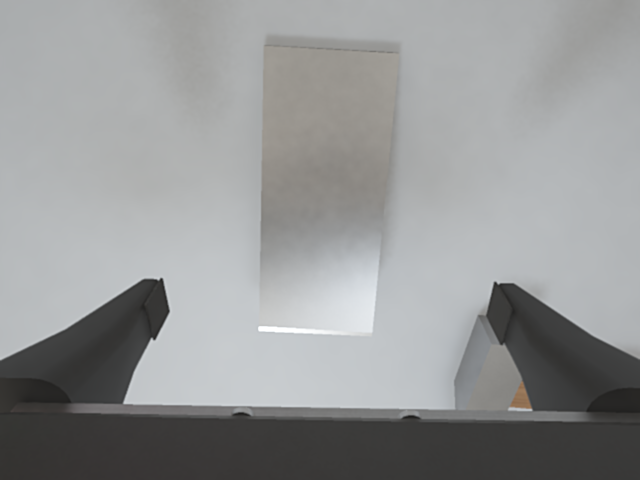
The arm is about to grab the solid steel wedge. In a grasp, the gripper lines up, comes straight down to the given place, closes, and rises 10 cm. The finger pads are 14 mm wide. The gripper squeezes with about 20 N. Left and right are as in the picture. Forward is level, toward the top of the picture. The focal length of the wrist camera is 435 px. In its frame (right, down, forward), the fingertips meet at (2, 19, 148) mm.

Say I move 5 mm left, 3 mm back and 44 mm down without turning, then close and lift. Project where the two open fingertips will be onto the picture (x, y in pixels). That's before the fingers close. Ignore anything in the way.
(189, 239) and (443, 242)

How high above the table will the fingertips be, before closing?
7 mm

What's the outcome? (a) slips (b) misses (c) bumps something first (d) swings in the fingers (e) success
e
